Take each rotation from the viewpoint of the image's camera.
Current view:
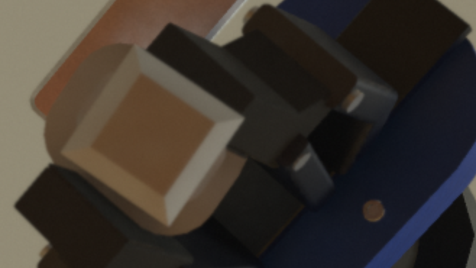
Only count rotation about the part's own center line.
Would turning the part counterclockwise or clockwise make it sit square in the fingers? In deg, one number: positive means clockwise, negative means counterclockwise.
6
